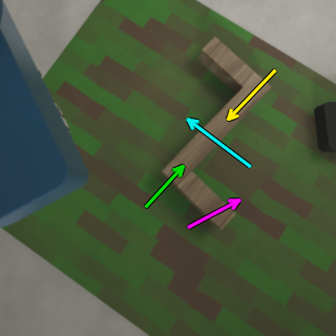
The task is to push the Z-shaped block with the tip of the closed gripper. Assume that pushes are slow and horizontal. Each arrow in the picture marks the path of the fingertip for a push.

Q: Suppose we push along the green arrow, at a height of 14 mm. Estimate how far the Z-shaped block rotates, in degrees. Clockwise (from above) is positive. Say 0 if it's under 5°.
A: 0
